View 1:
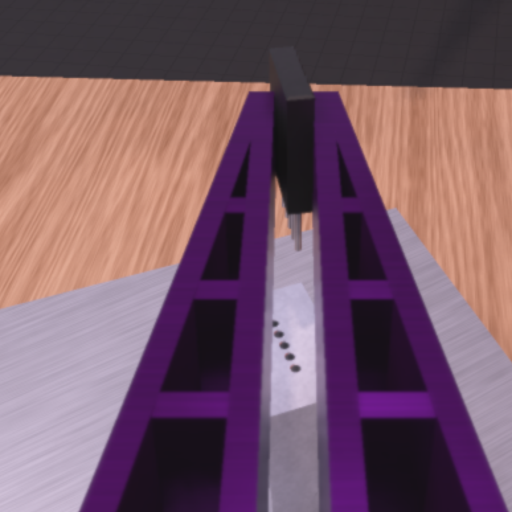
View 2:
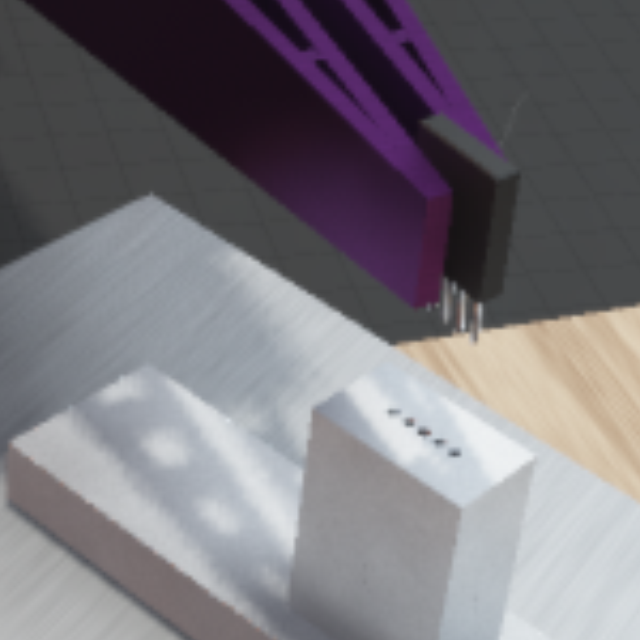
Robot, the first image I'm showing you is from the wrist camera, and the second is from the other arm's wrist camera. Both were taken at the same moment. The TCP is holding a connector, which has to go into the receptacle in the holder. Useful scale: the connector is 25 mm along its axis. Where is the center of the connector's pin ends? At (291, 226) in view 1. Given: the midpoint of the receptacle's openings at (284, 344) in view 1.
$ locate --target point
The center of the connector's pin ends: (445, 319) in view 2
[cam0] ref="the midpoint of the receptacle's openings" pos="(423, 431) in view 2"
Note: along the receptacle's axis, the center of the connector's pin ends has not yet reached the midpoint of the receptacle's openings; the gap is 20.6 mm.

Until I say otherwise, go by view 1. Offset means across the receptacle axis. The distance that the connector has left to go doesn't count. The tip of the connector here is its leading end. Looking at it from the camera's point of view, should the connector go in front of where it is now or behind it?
front
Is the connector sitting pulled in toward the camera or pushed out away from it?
Pushed out away from the camera, 3.1 mm.
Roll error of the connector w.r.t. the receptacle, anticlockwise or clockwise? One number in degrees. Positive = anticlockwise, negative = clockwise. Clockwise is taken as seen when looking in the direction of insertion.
-9
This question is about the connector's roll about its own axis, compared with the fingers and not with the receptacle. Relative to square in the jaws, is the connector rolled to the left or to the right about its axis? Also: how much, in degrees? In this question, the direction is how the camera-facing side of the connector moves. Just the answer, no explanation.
right, 10°
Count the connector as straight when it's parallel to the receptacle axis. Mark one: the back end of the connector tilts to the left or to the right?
right
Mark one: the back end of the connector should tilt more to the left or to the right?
left
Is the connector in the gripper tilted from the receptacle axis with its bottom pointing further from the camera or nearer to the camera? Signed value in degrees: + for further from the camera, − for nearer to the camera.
-1
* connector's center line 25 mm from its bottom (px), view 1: (291, 72)
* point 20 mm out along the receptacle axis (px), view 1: (278, 245)
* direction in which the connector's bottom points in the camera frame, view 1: [0.00, 0.82, 0.58]
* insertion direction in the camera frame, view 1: [0.04, 0.81, 0.59]
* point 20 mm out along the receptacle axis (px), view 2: (444, 304)
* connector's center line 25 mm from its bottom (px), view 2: (468, 147)
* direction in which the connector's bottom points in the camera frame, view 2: [-0.09, 0.81, 0.57]
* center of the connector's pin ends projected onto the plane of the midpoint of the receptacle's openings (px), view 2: (423, 451)
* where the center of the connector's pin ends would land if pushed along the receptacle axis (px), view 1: (296, 329)
